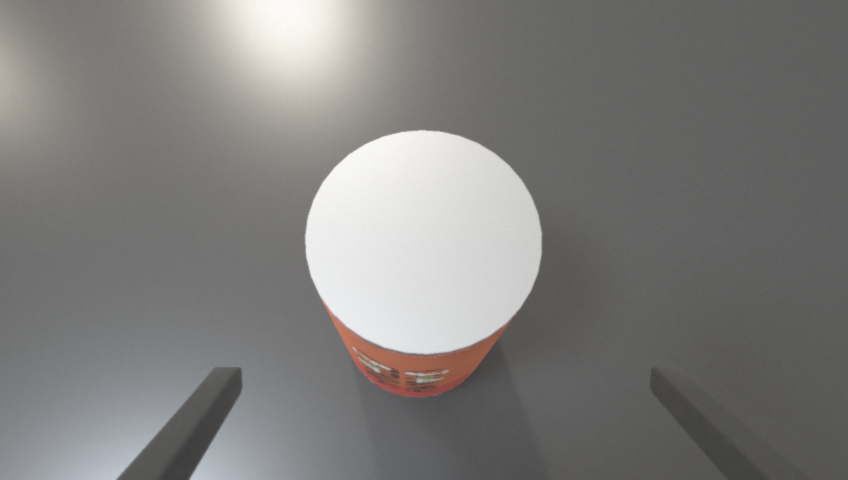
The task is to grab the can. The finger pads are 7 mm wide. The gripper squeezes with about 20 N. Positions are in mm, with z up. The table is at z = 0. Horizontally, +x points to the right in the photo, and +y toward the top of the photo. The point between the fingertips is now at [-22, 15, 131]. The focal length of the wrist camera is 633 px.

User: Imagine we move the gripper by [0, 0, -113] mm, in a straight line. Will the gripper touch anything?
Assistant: No.

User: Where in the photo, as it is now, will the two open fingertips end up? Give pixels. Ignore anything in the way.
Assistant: [309, 412] and [551, 412]

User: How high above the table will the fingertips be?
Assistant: 18 mm
